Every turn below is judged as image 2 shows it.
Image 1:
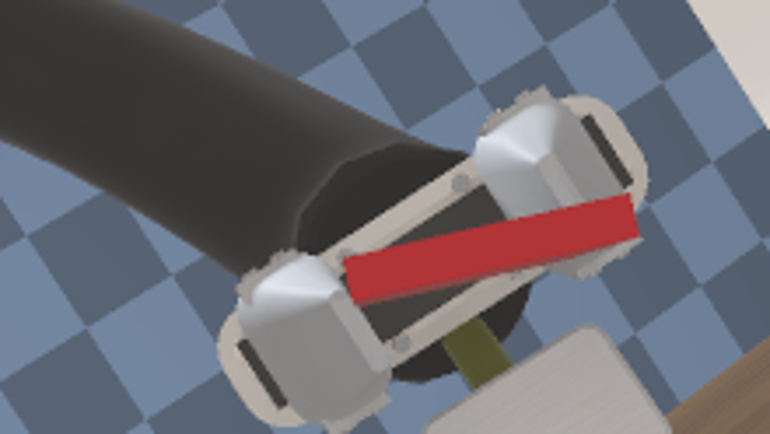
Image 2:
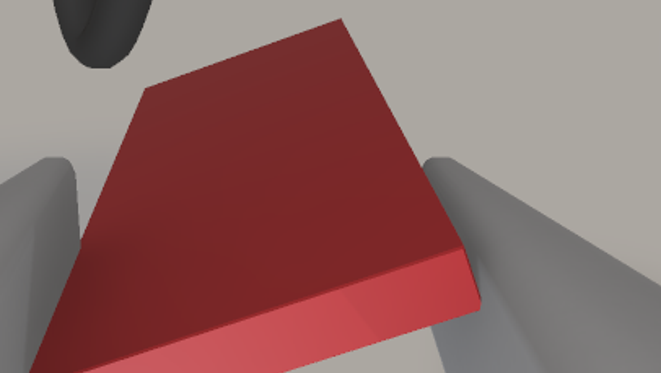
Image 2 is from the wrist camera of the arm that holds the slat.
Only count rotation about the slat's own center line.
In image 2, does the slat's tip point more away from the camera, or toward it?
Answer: Away

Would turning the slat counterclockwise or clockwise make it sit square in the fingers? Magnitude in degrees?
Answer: Clockwise, 20°

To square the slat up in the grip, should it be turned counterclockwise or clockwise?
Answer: Clockwise
